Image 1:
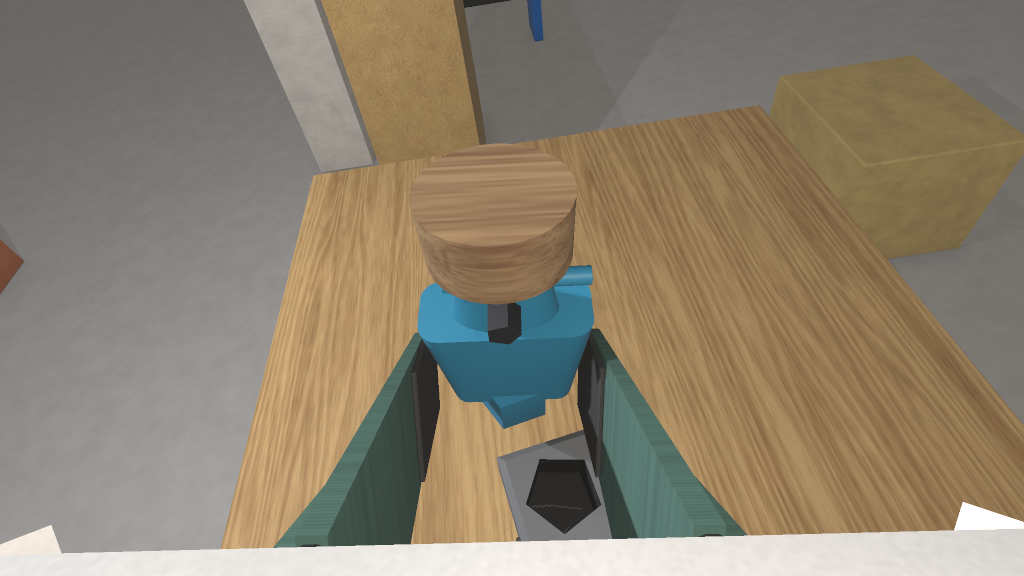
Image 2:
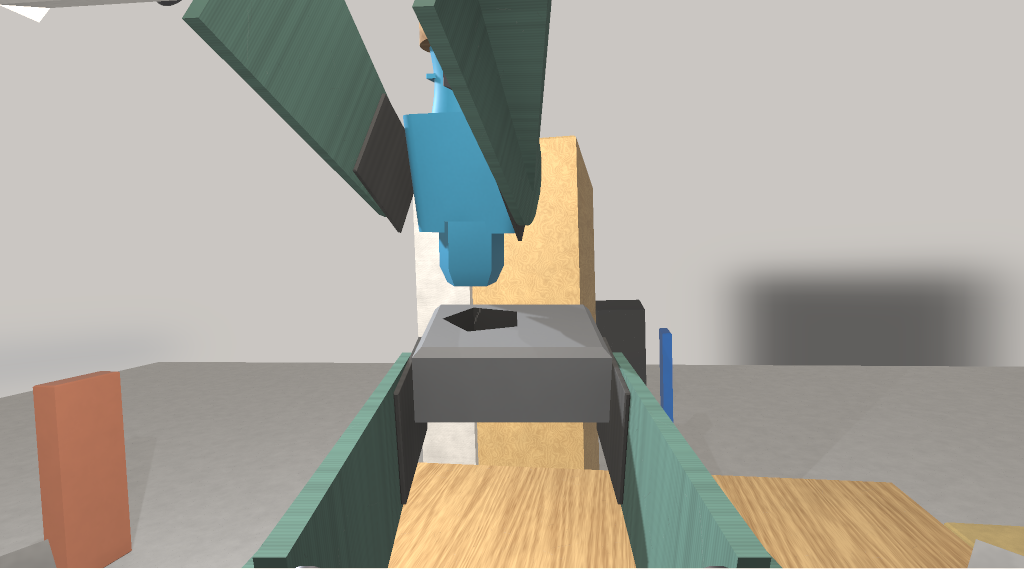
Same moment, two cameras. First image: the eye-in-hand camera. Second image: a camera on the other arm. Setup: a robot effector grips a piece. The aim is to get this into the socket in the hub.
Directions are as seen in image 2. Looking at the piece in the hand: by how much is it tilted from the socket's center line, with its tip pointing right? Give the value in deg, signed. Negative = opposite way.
0

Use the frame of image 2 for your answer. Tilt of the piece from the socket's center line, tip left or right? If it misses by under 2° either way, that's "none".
none

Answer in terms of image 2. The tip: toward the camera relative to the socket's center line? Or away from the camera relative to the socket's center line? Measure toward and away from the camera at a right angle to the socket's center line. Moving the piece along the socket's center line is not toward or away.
Away

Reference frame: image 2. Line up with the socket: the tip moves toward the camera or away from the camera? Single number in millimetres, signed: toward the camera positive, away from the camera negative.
+25

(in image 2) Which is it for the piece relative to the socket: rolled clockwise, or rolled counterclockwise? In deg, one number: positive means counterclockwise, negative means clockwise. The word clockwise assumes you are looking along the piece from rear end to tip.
-16

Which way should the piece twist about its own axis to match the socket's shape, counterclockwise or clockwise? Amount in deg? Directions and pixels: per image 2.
16° counterclockwise

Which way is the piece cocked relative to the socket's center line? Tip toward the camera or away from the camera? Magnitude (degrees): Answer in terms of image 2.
5° toward

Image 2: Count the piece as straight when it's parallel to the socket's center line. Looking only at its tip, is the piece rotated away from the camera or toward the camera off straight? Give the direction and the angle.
Toward the camera, 5°
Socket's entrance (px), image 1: (563, 491)
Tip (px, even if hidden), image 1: (515, 402)
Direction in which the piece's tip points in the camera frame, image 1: [0.05, 0.59, 0.80]
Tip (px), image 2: (471, 283)
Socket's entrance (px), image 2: (483, 318)
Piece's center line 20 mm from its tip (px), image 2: (470, 210)
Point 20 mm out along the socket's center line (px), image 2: (482, 234)
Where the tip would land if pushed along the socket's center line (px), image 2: (471, 291)
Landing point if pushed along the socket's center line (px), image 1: (515, 405)

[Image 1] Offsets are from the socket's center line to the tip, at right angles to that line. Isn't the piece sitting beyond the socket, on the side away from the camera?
Yes

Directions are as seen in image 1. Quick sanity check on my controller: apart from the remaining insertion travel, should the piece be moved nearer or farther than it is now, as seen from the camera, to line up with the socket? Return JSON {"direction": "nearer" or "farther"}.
{"direction": "nearer"}

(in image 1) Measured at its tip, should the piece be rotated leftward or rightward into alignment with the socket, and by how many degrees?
Leftward, 2°

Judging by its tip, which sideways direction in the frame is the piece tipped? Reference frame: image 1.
Right
